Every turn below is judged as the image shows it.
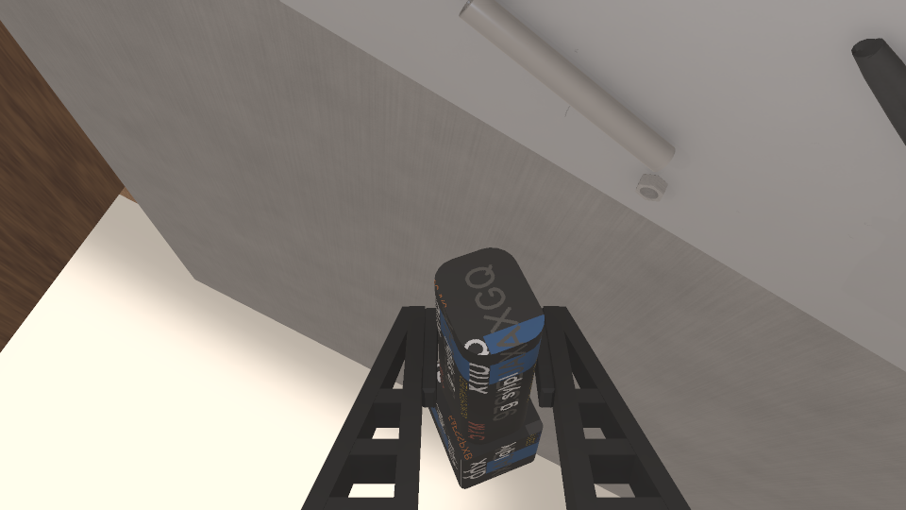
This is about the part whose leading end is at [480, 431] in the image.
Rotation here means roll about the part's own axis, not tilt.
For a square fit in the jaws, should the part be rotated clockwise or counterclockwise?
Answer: clockwise

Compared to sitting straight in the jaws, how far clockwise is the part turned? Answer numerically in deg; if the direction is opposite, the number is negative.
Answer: -22
